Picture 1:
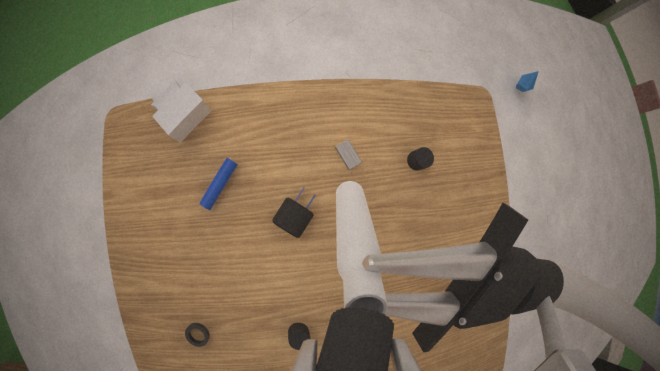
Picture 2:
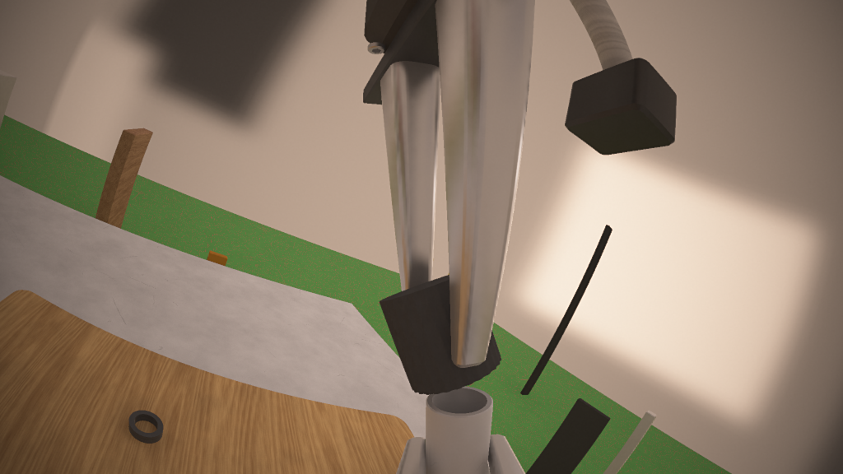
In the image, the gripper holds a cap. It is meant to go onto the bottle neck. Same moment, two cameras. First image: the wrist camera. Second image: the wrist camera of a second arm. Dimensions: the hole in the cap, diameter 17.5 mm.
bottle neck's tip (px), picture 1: x=366, y=309
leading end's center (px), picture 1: x=362, y=322
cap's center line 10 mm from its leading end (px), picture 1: x=356, y=348
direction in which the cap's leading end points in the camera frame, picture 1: [0.24, -0.56, 0.79]
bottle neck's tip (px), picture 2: x=459, y=399
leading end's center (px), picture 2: x=456, y=372
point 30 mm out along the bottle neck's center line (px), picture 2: x=463, y=275
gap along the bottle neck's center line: 6.6 mm
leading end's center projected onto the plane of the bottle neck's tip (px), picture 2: x=455, y=396
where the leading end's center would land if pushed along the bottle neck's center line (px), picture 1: x=360, y=309
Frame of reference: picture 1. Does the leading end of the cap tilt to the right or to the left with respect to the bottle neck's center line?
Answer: right
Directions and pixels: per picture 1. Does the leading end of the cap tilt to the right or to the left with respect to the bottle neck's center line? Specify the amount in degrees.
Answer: 15° right
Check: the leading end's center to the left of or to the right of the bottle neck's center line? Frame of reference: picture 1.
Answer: left
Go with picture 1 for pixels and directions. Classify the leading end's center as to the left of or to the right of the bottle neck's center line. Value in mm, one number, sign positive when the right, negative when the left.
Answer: -2.0
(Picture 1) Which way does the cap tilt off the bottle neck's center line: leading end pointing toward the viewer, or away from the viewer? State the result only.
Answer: toward
